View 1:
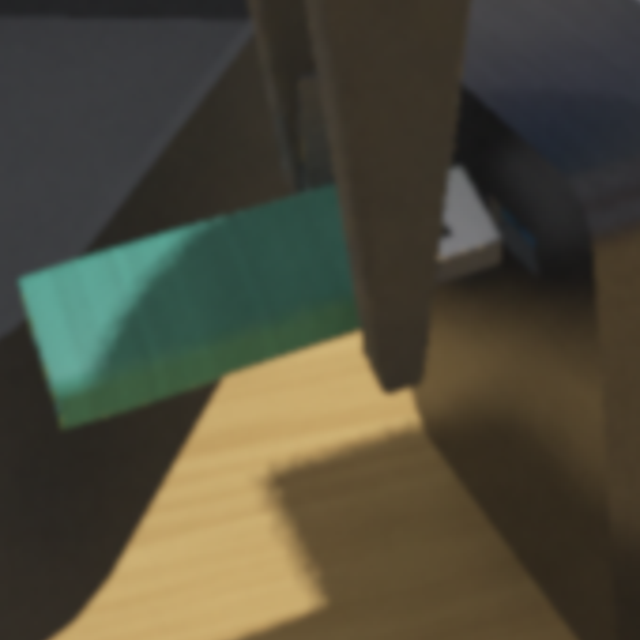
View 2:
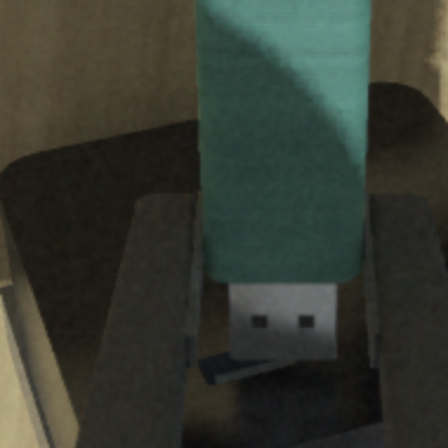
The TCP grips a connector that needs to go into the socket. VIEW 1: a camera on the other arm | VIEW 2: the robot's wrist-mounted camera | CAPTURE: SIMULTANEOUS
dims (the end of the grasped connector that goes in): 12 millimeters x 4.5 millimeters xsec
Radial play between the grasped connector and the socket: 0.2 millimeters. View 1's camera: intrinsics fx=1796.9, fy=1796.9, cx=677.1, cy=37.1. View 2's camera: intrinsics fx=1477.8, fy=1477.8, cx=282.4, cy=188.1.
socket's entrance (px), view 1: x=511, y=234
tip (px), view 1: x=481, y=213
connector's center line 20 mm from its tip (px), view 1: x=313, y=267
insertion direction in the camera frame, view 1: [0.87, -0.23, 0.44]
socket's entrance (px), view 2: x=252, y=360
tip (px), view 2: x=282, y=348
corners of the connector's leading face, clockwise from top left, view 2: x=231, y=336, x=334, y=336, x=335, y=361, x=230, y=361
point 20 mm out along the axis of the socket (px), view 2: x=246, y=222
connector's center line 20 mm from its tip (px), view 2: x=282, y=202
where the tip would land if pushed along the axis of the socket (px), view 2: x=283, y=363
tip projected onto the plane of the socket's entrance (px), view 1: x=499, y=208

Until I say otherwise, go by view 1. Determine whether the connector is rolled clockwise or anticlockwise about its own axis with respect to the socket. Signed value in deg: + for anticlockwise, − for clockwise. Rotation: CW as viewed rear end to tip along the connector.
-20

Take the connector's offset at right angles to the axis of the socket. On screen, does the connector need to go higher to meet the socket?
No

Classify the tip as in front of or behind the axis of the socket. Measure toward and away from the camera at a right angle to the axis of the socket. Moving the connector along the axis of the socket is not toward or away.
behind

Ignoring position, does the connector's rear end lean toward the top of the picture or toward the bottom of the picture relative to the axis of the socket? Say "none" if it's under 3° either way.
none

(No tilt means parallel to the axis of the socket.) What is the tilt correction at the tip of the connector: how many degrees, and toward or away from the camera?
3° away from the camera

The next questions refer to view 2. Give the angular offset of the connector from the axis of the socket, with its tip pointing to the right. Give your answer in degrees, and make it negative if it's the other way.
-1

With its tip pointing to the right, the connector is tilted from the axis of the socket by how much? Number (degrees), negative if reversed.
-1
